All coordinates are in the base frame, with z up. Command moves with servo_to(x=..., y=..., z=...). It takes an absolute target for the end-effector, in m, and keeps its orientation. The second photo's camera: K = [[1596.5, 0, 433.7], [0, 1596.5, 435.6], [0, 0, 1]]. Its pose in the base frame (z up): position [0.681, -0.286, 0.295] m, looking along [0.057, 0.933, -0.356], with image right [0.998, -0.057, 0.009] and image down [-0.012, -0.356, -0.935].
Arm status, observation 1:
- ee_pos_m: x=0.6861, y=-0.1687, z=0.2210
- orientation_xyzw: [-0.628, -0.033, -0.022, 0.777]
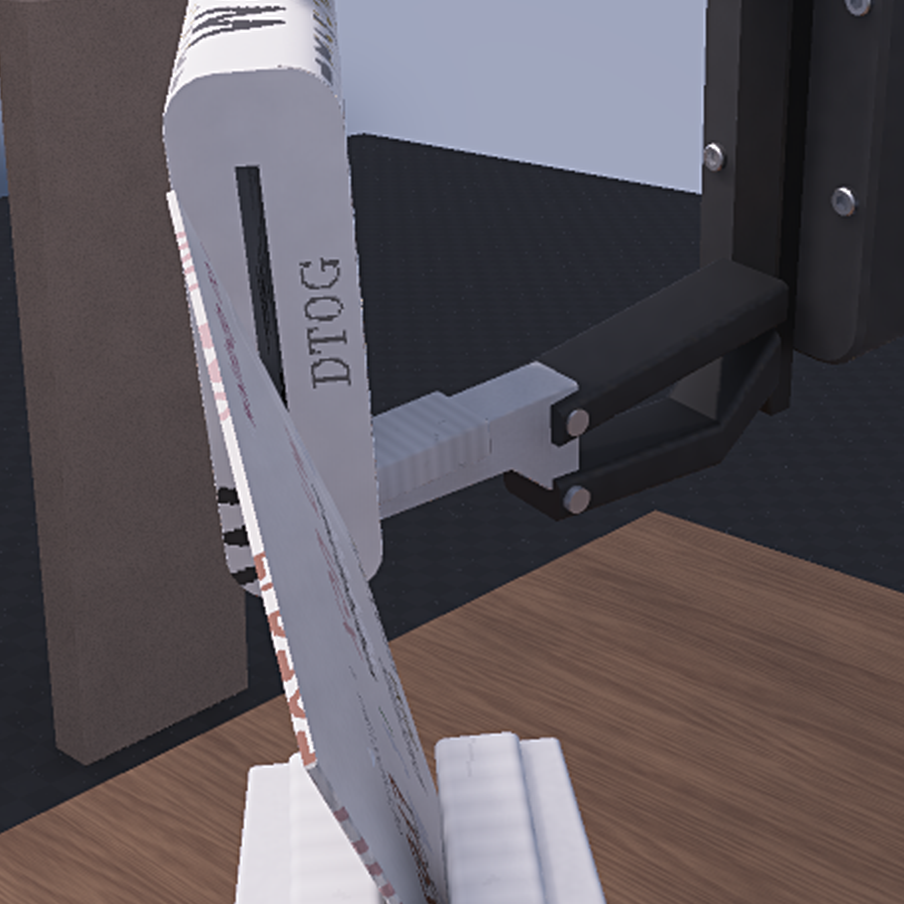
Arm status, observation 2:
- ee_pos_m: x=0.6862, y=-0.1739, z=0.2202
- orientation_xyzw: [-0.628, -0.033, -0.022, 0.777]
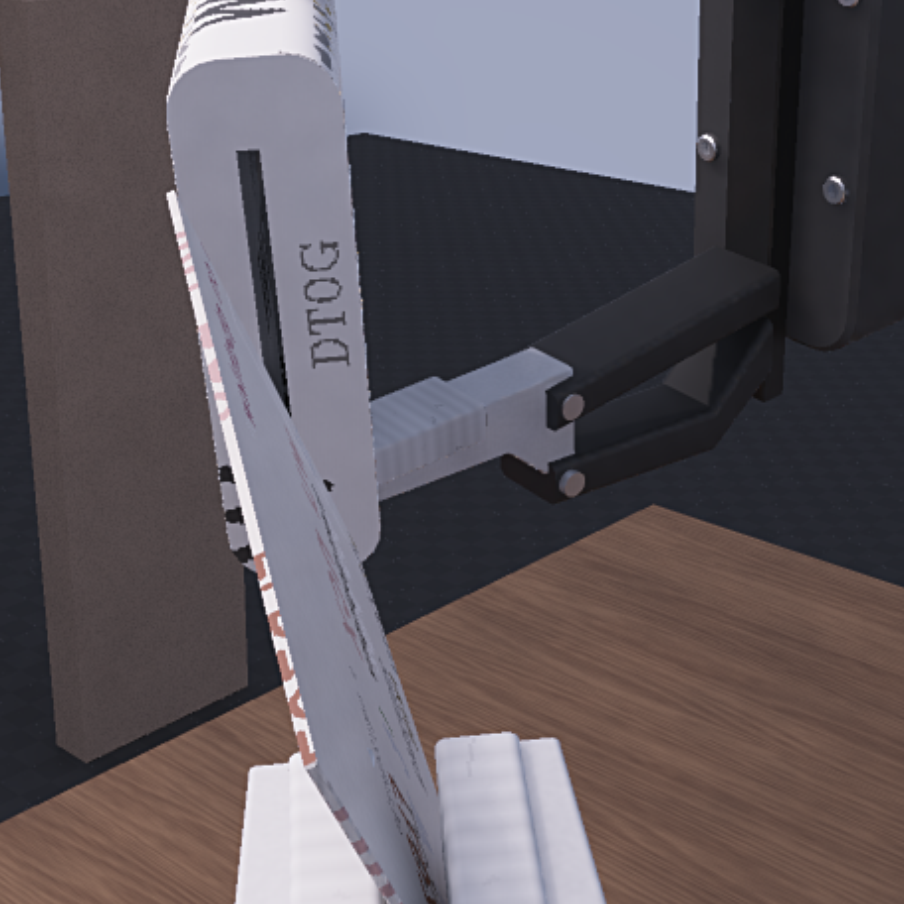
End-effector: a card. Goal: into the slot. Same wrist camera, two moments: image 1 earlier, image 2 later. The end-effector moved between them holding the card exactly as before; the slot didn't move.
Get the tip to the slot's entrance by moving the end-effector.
servo_to(x=0.6862, y=-0.1595, z=0.2179)
